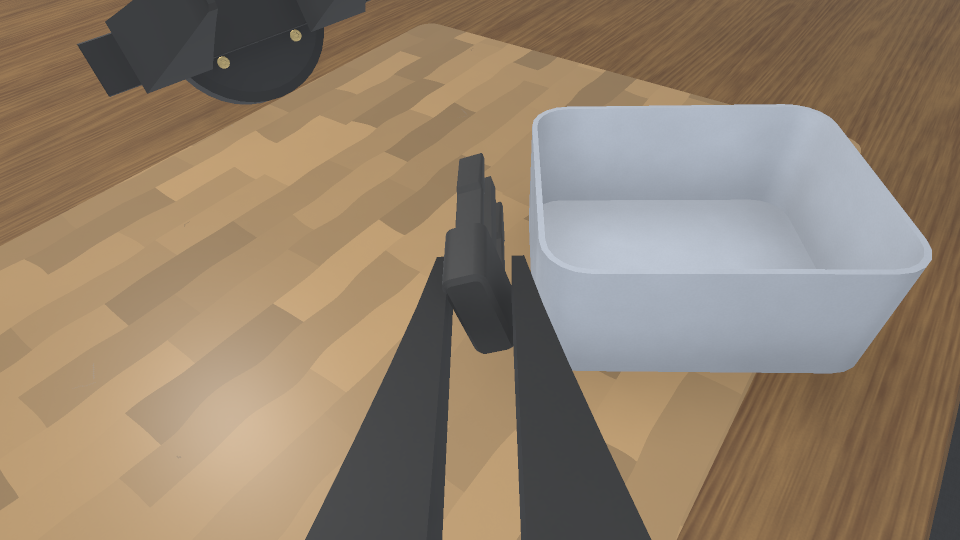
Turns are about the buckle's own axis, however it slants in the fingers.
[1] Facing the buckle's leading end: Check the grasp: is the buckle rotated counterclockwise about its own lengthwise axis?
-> No
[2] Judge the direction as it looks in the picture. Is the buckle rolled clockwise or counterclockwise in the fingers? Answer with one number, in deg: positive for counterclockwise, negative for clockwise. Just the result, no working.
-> 17
